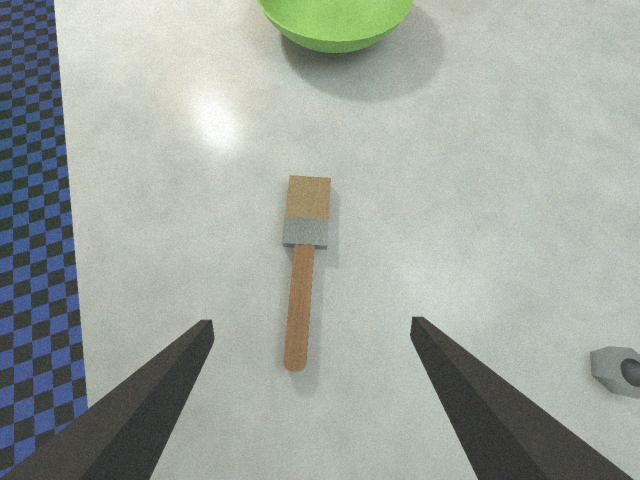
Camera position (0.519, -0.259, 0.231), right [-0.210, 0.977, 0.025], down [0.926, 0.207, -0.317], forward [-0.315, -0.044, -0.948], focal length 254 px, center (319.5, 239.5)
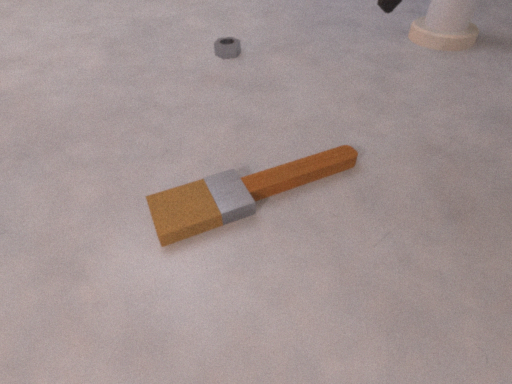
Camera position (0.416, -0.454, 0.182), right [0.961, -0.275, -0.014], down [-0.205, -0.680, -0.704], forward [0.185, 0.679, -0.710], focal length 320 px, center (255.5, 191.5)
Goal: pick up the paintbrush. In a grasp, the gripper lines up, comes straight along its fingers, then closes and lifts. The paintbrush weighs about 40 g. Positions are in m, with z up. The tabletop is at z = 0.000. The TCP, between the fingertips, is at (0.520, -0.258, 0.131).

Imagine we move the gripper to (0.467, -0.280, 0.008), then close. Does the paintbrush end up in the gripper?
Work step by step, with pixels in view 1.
Open fingertips: (261, 259) and (343, 259)
Their height above the table: 0.008 m
Way in: clear.
The fingers overlap it by 0.008 m from their tips.
Width at the pads: 0.018 m
Once gripped, the pads press on it head-on.
Weight: about 40 g
Center of mass: (304, 247)
The pads can hold that.
Answer: Yes.

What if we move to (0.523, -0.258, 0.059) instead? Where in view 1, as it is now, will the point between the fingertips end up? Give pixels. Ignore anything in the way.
(312, 331)

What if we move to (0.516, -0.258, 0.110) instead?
(315, 316)

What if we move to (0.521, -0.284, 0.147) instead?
(234, 314)

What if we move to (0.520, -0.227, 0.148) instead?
(414, 351)
